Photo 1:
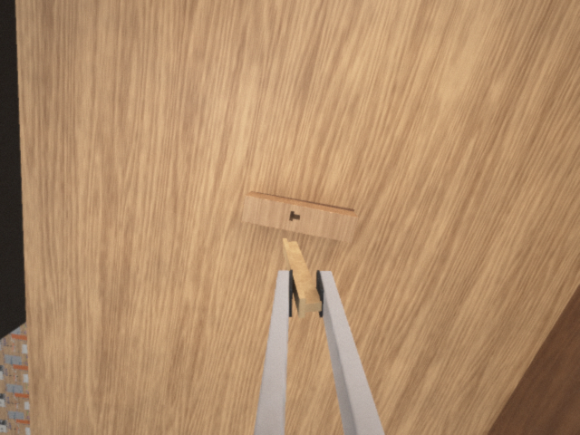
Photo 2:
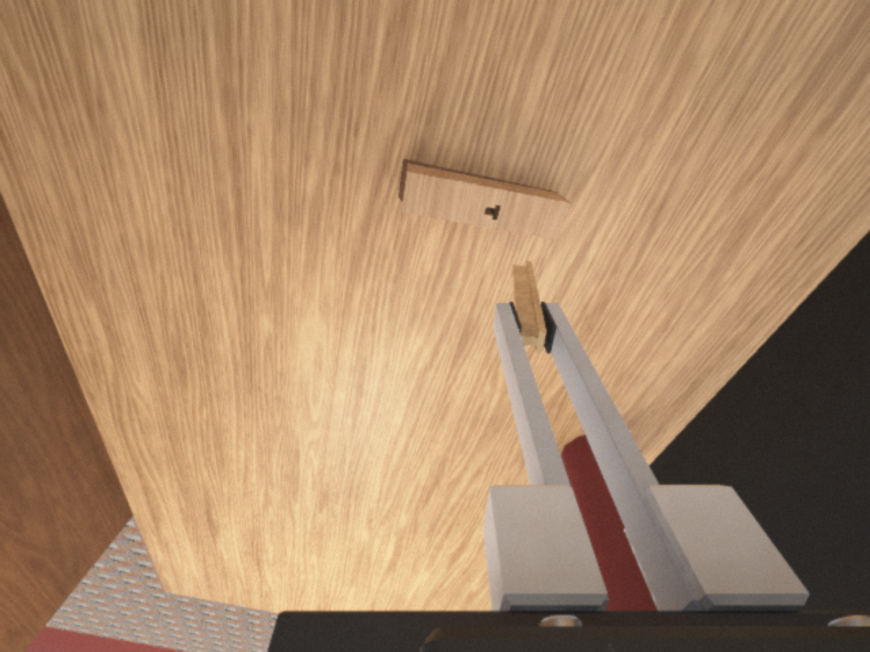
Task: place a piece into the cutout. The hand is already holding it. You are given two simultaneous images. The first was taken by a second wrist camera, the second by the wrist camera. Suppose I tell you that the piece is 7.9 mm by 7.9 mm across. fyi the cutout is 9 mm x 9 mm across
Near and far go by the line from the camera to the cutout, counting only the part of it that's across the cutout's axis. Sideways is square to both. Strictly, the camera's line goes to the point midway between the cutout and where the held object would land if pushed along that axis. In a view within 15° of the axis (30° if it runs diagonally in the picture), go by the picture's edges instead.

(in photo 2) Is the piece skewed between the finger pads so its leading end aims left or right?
Right

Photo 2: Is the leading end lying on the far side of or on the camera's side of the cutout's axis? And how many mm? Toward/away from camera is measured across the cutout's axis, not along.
Far side, 2.6 mm

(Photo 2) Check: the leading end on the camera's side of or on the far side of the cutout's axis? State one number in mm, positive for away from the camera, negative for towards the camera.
2.6

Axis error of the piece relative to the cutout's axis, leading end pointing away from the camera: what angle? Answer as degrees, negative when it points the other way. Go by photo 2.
6.9

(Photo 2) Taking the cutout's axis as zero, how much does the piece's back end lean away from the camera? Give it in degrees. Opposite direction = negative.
-6.9

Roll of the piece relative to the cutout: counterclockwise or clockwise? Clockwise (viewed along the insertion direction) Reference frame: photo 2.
Counterclockwise
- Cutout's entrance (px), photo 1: [294, 216]
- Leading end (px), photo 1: [289, 244]
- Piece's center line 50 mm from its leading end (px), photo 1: [306, 295]
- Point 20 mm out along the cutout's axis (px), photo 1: [294, 222]
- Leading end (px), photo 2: [521, 268]
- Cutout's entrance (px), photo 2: [492, 211]
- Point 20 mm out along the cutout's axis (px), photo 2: [497, 221]
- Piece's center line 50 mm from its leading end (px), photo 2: [529, 328]
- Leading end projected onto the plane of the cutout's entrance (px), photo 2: [492, 216]
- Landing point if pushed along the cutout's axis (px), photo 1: [294, 213]

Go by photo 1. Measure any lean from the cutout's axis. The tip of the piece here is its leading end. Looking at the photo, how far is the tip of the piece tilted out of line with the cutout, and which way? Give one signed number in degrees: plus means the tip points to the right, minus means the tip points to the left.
-10.3°

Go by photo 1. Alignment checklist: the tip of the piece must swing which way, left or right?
right
